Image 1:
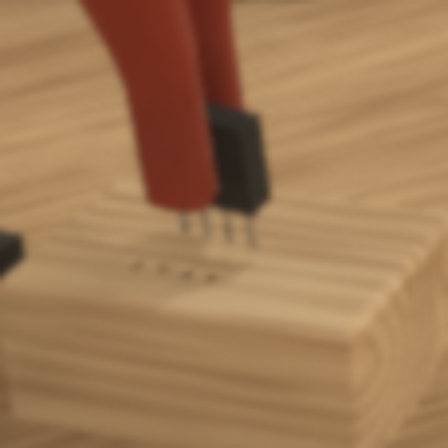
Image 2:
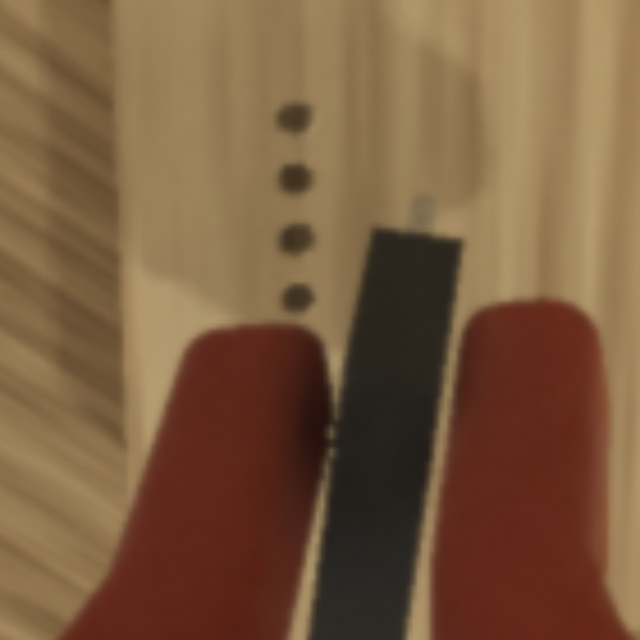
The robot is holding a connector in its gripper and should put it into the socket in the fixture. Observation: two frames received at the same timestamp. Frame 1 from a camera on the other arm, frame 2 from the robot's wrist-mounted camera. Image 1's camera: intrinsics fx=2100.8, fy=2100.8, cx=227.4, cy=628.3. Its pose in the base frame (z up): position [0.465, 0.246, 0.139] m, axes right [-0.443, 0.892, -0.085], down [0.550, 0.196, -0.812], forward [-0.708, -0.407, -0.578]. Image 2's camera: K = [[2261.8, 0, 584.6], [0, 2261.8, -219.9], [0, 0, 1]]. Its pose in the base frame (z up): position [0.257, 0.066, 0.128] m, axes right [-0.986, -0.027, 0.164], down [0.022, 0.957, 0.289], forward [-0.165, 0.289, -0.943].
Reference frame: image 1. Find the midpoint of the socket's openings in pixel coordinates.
[174, 271]
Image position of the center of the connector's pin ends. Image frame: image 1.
[219, 237]
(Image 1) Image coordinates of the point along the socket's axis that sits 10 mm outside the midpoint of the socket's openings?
[166, 198]
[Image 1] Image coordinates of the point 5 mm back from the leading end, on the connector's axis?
[214, 204]
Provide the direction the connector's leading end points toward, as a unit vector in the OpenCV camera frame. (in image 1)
[0.13, 0.69, 0.71]
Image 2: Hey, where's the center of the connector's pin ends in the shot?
[412, 294]
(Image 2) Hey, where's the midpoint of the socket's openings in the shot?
[297, 211]
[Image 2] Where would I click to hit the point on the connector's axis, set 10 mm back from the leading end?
[392, 406]
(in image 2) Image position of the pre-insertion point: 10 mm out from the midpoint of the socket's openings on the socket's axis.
[306, 308]
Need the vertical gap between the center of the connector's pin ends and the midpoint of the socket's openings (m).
0.0026
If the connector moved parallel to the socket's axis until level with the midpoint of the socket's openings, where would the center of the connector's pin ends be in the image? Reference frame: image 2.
[407, 270]
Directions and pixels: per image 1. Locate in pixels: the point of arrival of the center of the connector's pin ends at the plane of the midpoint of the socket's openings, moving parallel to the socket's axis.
[221, 255]
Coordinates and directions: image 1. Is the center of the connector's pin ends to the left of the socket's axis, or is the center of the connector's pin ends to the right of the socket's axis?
Right
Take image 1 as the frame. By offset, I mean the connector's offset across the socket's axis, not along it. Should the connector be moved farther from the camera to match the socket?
No
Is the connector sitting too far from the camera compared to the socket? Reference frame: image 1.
Yes
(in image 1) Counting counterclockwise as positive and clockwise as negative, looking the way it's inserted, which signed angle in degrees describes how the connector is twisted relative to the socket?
-7°
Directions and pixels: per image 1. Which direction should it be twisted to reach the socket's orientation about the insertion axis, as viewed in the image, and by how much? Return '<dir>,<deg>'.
counterclockwise,7
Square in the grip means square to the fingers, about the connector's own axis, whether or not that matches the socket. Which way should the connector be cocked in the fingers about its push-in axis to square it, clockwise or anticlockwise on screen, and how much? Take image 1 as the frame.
anticlockwise, 15°
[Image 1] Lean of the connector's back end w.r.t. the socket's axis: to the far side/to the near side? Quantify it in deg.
10 degrees to the near side
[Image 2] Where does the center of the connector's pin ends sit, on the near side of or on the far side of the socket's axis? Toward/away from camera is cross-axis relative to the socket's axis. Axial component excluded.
Far side
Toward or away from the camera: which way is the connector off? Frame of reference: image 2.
Away from the camera
